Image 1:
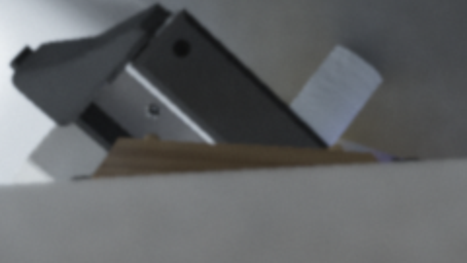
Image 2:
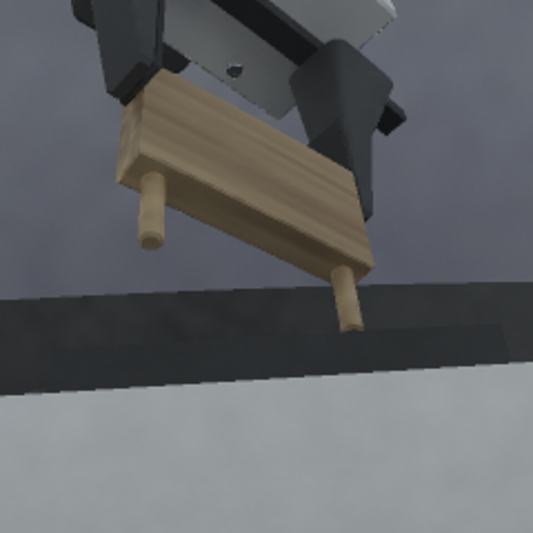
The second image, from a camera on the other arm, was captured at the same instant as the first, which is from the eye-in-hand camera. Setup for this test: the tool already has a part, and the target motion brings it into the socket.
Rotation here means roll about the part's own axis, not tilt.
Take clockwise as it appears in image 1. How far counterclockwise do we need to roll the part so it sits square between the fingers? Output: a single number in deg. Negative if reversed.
+7

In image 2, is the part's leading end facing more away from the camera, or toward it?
toward
